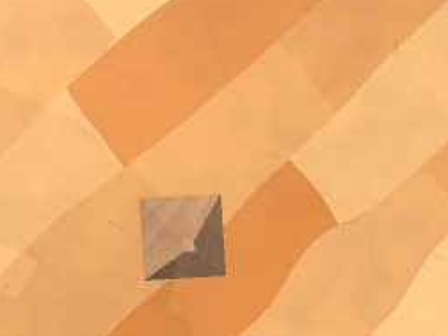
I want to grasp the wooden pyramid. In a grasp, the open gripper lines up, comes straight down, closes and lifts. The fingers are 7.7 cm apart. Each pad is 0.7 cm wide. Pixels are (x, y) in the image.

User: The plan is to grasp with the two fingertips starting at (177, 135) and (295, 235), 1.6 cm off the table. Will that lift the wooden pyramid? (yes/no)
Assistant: no
